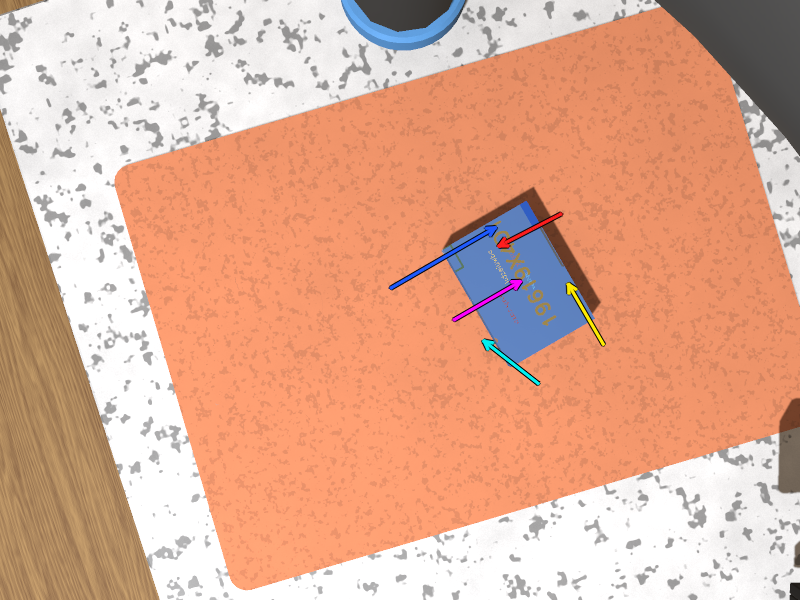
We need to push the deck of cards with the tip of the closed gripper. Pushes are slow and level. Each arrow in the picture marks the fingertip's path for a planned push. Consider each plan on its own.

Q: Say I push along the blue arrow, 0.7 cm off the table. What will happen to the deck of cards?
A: It slides, and turns clockwise by about 40° (seen from above).

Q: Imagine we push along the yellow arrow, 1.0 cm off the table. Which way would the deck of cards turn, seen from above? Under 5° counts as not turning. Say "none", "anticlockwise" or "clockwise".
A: anticlockwise

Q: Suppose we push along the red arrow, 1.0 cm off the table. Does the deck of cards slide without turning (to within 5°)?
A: No
